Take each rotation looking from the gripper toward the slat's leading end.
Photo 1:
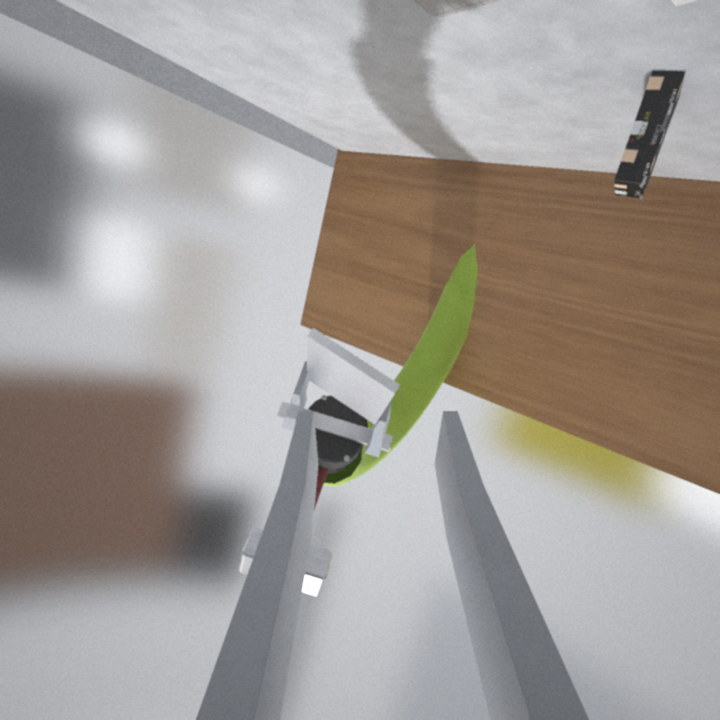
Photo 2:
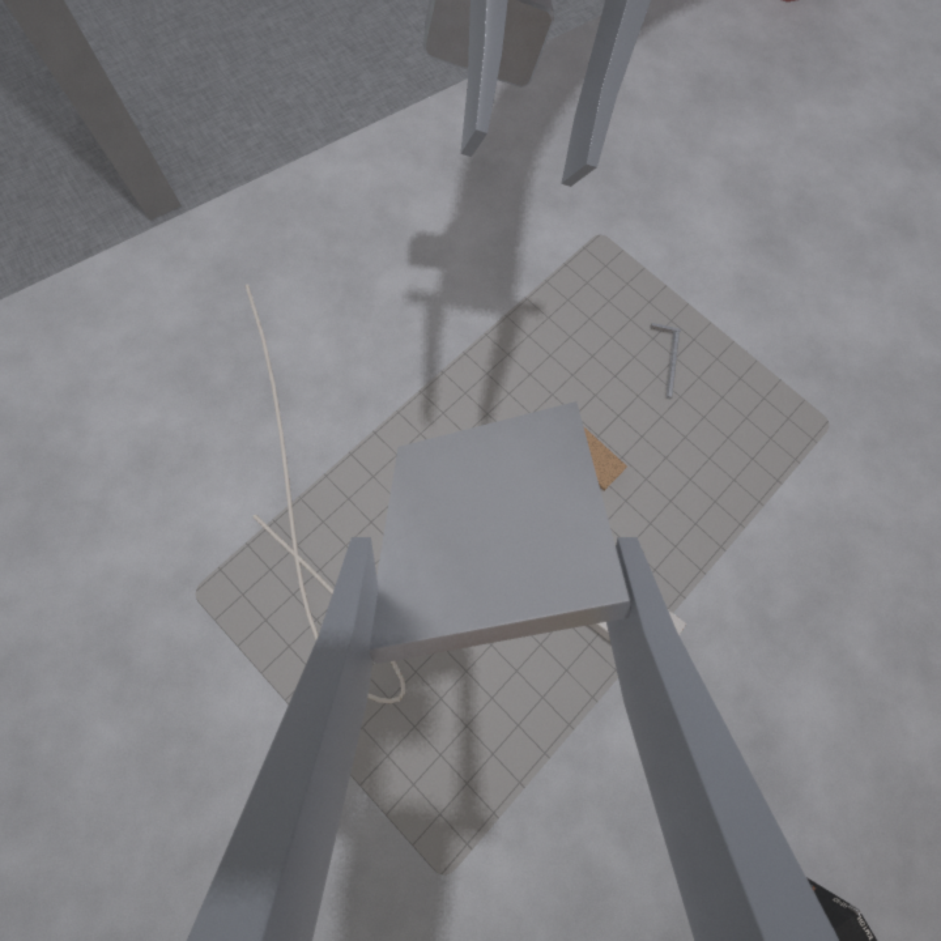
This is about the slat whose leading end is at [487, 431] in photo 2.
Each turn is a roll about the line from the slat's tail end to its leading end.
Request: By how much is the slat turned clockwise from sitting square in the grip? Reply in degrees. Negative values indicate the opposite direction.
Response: -17
